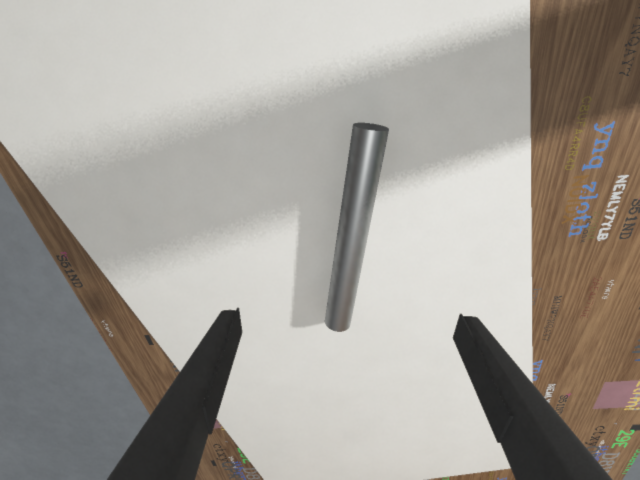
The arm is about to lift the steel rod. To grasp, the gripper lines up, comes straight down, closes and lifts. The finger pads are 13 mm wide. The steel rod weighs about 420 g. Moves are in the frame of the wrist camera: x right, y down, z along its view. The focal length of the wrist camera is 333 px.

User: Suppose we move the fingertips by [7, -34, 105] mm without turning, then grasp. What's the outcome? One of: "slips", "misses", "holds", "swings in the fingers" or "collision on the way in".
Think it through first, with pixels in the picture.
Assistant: Open fingertips: [287, 236] and [405, 238]
Their height above the table: 7 mm
Way in: clear.
The fingers overlap it by 14 mm from their tips.
Width at the pads: 21 mm
Once gripped, the pads press on it head-on.
Weight: about 420 g
Center of mass: [351, 240], 0 mm horizontally from the middle of where it's gripped
The pads can hold that.
Answer: holds

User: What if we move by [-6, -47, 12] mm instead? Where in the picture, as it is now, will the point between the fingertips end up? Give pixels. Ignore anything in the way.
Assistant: [331, 204]

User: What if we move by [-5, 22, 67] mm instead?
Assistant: [330, 332]
